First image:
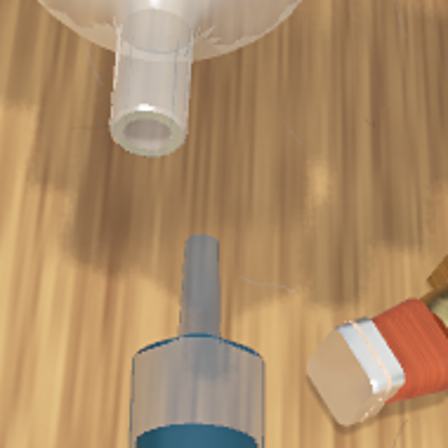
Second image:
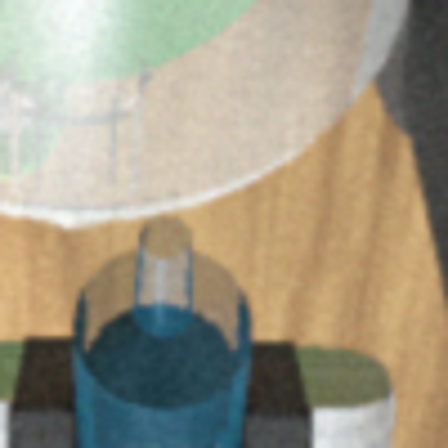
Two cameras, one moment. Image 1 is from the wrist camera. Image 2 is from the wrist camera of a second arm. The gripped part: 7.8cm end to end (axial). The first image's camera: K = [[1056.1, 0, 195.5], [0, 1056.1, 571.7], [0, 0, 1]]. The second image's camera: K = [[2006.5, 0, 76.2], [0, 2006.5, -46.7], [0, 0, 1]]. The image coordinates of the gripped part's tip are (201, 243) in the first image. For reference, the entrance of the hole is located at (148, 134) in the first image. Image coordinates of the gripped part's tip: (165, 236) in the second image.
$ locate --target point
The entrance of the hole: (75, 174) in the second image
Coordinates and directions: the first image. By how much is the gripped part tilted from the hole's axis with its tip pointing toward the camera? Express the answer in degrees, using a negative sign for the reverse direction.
1

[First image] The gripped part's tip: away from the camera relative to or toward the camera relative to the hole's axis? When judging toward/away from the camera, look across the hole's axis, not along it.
Away

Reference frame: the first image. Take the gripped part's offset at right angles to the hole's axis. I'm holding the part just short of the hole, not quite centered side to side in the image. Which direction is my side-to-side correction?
Leftward.

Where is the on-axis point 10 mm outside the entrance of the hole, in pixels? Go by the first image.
(142, 206)

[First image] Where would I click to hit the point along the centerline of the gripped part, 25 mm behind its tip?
(196, 437)

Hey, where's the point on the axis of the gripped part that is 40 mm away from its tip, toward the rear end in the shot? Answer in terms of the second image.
(159, 435)

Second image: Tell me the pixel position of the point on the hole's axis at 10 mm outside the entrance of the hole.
(74, 241)

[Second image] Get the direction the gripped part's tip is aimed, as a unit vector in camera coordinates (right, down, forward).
[-0.02, -0.60, -0.80]

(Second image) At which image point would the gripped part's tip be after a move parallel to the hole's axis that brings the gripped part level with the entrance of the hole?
(173, 149)

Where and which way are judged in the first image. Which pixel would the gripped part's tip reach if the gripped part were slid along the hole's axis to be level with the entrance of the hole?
(207, 150)
